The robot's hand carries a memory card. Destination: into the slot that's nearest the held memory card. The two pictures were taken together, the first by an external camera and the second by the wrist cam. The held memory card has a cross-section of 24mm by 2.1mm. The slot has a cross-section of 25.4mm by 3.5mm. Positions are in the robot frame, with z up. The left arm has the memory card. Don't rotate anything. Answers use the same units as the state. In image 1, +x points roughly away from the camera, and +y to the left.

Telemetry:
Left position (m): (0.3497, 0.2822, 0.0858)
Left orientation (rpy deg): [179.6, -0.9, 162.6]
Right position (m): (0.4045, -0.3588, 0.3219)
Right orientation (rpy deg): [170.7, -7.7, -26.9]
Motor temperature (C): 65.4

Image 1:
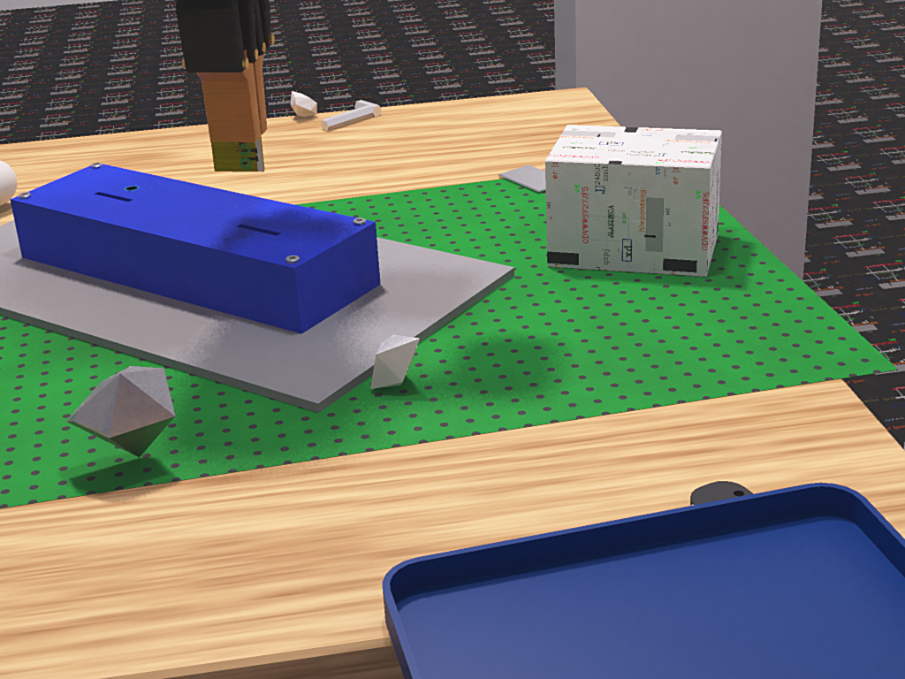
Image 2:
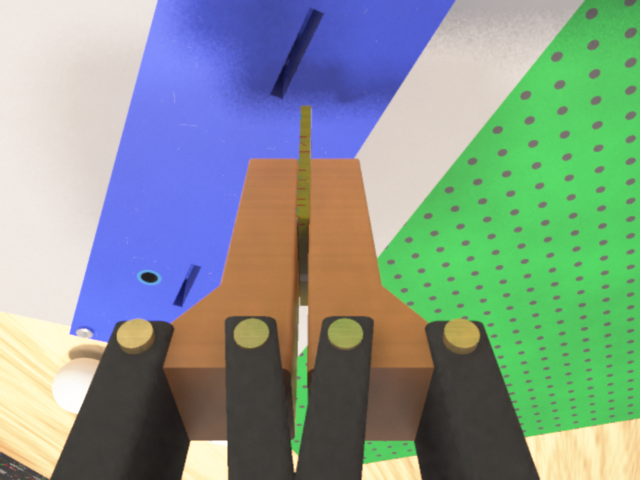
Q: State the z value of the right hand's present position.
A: 0.3219

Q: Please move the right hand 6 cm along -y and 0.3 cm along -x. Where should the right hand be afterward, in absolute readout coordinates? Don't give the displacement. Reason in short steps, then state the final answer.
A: Now at (0.4045, -0.3588, 0.3219)
Move by (-0.0030, -0.0600, 0.0000)
x: 0.4045 - 0.0030 = 0.4015
y: -0.3588 - 0.0600 = -0.4188
z: 0.3219 + 0.0000 = 0.3219
=> (0.4015, -0.4188, 0.3219)
